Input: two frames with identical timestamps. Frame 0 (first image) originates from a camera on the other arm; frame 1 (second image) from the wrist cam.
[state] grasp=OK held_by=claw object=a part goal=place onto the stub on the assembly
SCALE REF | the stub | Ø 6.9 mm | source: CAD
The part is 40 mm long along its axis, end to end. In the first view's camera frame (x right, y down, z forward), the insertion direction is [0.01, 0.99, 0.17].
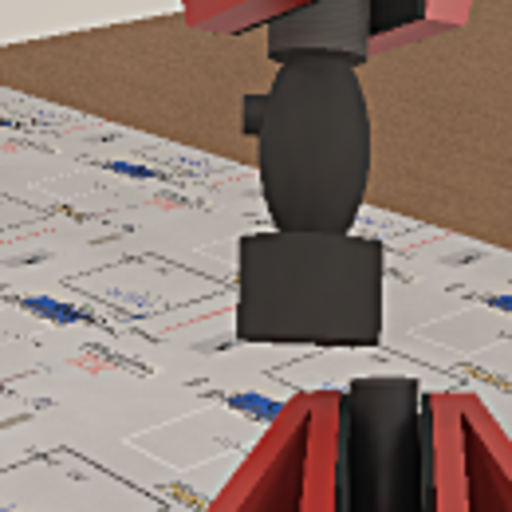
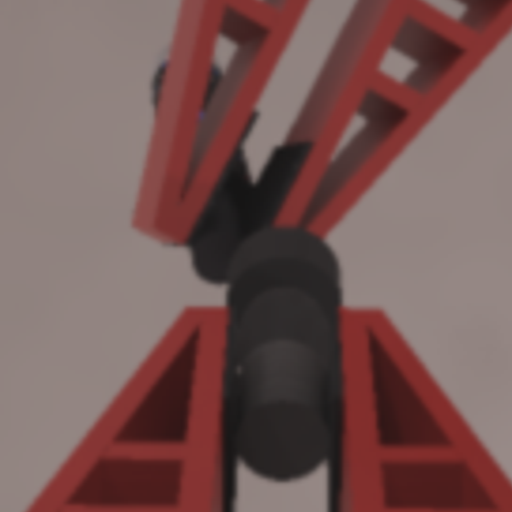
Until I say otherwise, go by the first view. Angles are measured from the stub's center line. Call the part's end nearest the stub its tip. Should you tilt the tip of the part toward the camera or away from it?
away
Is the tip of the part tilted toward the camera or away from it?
toward
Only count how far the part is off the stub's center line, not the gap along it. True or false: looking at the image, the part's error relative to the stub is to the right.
False
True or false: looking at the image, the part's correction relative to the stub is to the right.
True
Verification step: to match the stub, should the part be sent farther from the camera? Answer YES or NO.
YES
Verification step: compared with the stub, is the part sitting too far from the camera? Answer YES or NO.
NO
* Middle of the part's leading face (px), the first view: (308, 342)
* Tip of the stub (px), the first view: (384, 380)
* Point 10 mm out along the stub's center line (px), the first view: (383, 276)
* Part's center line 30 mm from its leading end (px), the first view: (318, 22)
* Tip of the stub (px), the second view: (219, 258)
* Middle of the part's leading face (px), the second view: (284, 276)
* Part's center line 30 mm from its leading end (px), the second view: (283, 394)
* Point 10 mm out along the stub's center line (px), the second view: (224, 285)
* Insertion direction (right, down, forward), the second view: [-0.09, -0.41, 0.91]
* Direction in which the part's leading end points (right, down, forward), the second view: [0.01, -0.49, 0.87]
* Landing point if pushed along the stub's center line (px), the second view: (281, 266)
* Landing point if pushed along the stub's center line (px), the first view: (309, 384)
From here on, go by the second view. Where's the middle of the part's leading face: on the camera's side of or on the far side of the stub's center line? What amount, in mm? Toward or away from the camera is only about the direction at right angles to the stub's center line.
Far side, 2.8 mm
